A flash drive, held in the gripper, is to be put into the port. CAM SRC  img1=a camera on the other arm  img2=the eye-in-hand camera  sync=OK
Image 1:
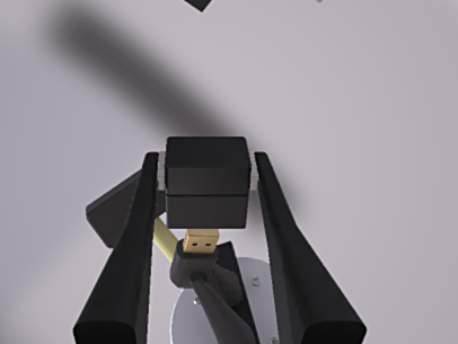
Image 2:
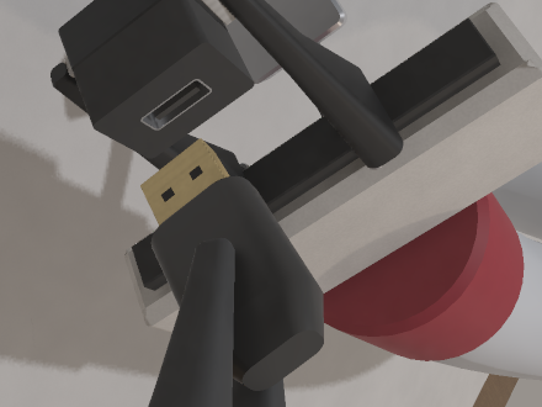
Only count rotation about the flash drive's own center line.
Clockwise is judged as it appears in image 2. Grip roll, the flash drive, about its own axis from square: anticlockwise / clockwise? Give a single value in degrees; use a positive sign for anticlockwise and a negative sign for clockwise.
5
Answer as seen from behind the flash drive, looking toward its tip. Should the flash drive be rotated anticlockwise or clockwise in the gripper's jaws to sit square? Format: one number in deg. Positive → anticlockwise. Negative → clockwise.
-5
